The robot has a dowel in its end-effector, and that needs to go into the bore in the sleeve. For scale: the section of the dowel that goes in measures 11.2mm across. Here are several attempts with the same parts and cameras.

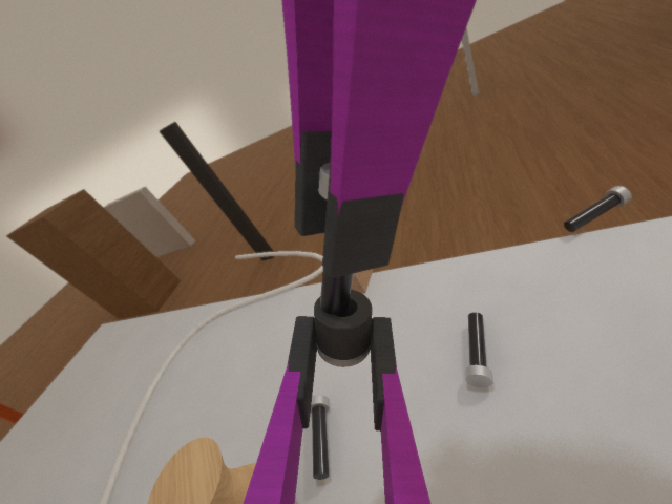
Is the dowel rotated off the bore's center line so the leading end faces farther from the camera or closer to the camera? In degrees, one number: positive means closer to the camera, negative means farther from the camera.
-0.9
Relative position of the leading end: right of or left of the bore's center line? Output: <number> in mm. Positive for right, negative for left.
-3

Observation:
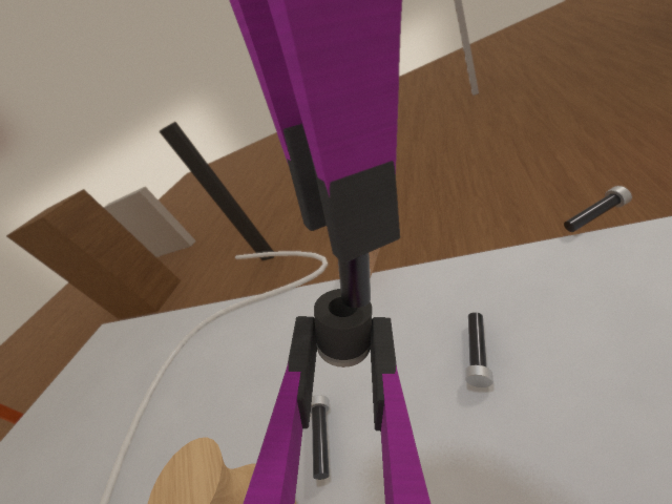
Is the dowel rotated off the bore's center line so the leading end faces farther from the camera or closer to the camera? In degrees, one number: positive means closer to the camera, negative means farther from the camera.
+4.6
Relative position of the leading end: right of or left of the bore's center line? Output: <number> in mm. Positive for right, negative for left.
+5

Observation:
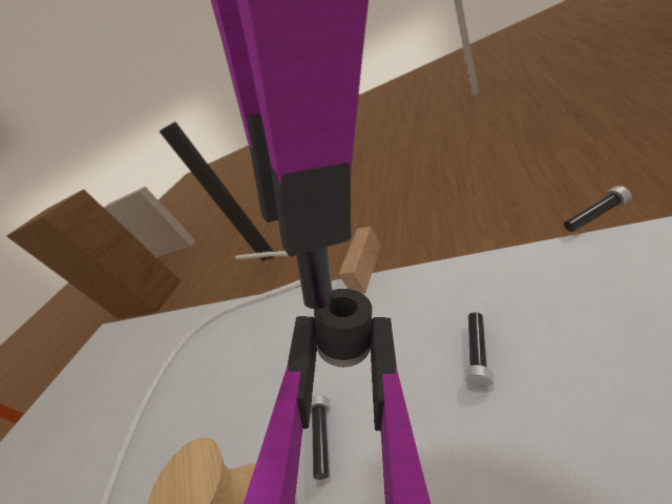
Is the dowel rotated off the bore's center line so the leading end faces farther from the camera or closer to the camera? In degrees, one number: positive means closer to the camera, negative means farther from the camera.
+7.8
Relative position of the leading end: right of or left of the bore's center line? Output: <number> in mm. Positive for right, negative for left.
-9

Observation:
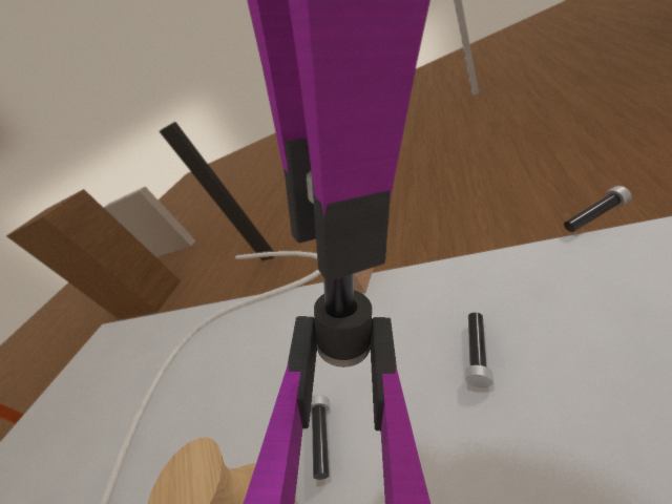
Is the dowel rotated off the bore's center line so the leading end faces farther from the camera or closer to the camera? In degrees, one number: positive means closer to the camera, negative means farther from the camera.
0.0
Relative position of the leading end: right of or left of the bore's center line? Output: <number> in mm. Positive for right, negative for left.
-1

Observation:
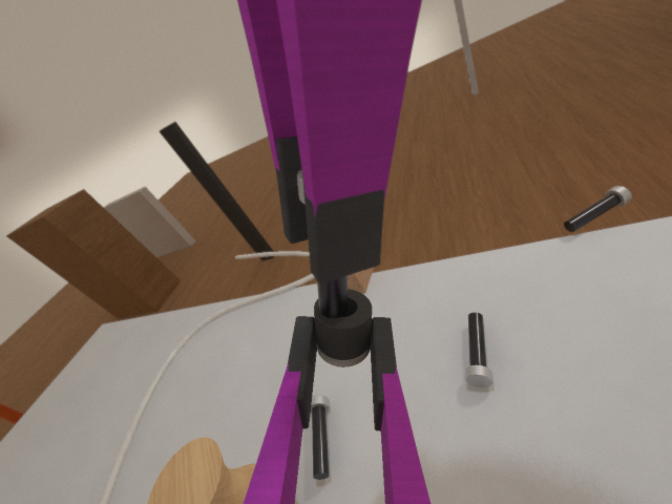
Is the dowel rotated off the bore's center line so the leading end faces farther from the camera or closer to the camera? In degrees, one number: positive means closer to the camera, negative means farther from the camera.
-1.7
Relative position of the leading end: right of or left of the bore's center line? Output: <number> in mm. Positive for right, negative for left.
-4

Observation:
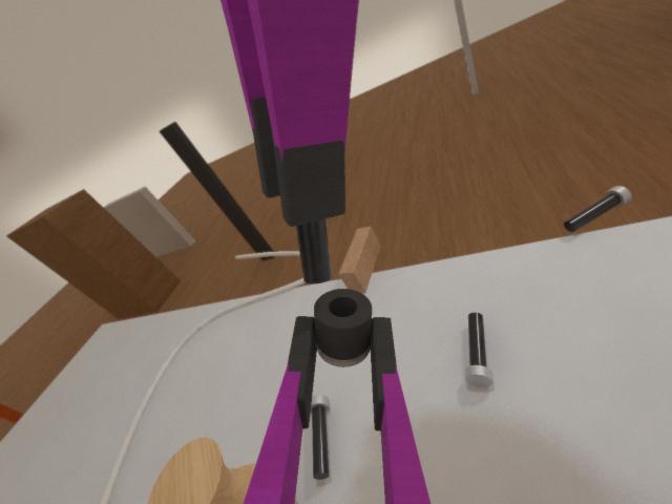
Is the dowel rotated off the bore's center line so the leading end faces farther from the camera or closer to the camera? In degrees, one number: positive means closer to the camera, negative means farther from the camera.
+15.6
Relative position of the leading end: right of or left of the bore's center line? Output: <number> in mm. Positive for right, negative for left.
-9

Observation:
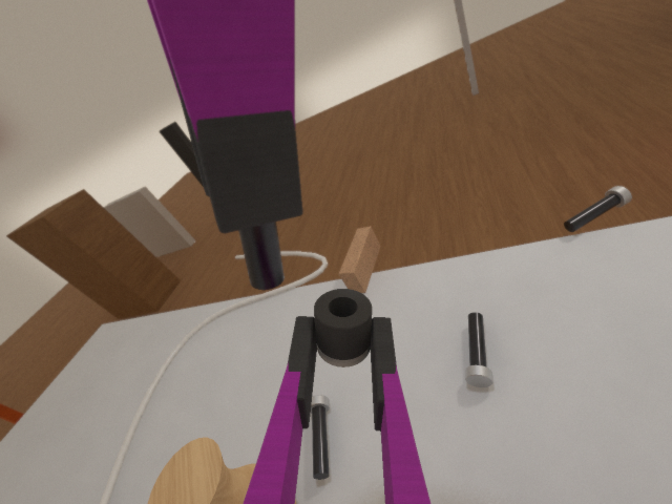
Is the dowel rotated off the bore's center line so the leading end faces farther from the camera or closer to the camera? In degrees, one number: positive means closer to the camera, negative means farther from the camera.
0.0
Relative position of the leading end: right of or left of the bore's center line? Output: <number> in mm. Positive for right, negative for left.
-26

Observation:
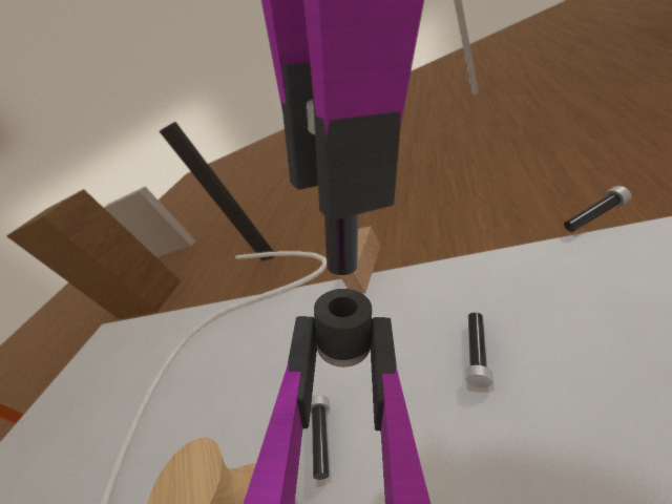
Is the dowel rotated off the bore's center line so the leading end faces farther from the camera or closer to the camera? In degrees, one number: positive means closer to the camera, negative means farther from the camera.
0.0
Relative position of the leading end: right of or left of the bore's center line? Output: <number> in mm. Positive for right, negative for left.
0
